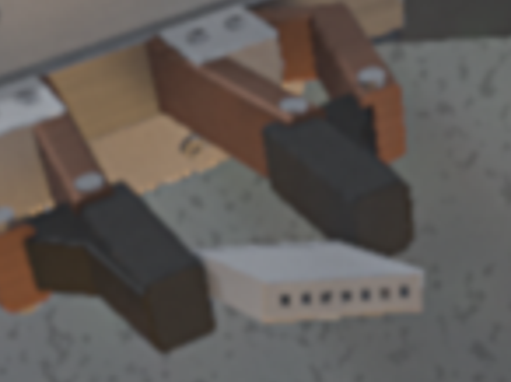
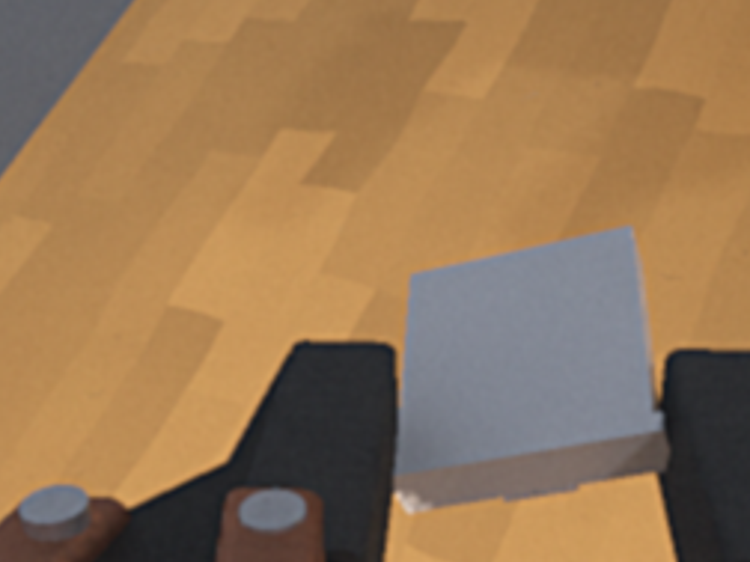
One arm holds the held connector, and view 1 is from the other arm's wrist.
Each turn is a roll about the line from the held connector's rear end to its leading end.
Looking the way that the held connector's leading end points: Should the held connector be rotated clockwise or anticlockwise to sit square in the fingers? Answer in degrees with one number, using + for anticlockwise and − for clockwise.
-18.3
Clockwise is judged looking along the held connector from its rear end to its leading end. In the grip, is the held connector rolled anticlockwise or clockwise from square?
Anticlockwise
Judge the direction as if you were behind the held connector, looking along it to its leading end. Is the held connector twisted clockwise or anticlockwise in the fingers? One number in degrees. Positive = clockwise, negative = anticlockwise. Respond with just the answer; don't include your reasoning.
-18.3
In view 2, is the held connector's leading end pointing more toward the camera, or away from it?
Away
